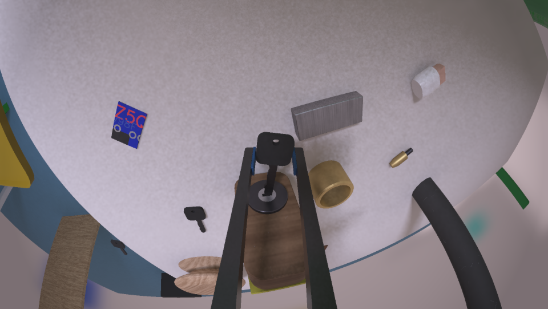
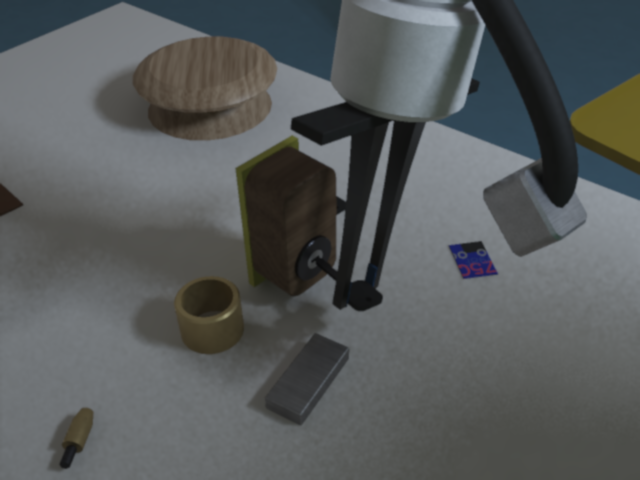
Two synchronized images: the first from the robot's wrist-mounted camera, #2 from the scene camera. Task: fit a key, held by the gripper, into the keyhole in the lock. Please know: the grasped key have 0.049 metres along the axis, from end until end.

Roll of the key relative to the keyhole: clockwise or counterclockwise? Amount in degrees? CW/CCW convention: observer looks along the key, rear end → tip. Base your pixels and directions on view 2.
Can't tell exactly from this view: somewhere between 29° clockwise and 1° clockwise. I'd look again from closer, or from another side.
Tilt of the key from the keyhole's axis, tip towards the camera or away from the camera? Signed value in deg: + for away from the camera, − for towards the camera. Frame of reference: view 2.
4
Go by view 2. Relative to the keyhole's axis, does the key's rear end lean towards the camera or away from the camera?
Towards
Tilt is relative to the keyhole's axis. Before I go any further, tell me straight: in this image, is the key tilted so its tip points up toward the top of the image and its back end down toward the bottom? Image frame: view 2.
Yes
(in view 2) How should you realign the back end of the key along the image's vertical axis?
Tilt it up
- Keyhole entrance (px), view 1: [267, 194]
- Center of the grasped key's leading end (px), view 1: [267, 194]
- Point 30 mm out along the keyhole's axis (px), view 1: [265, 162]
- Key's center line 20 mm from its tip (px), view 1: [270, 174]
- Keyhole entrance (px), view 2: [315, 259]
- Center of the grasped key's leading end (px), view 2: [316, 258]
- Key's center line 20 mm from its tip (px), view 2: [338, 277]
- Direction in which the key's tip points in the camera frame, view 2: [-0.63, -0.51, 0.59]
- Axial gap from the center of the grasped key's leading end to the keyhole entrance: 1.2 mm
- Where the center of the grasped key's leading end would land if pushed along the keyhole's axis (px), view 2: [315, 257]
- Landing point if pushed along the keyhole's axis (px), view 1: [267, 195]
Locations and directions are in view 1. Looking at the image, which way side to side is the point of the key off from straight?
Left
